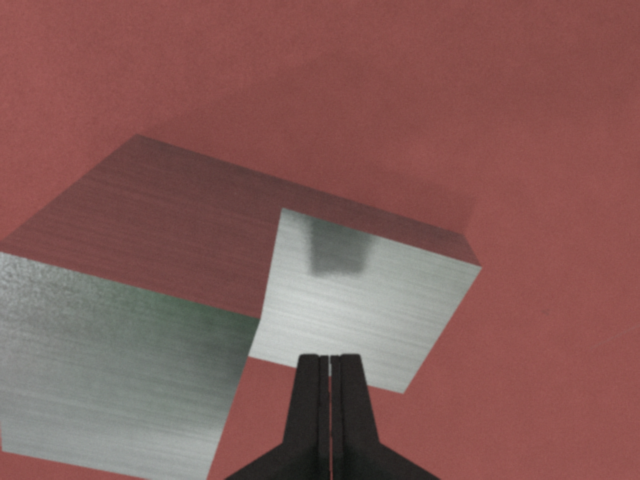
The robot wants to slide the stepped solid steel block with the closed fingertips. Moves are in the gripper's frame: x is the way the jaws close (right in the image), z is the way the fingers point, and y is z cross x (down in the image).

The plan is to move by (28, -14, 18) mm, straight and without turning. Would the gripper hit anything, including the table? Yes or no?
No

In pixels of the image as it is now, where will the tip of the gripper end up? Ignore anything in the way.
(443, 279)

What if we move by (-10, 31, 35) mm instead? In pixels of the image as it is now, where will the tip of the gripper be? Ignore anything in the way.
(300, 361)
